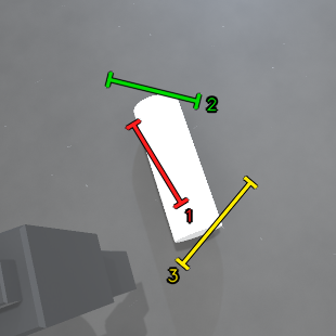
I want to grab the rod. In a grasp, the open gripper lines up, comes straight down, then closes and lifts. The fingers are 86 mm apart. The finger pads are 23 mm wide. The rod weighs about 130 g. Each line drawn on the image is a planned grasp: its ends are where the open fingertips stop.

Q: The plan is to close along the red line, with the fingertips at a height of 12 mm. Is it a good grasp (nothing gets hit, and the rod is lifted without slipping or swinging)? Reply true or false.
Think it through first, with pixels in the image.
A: Open fingertips: [133, 124] and [181, 203]
Way in: a finger hits the rod at [182, 193].
Answer: false
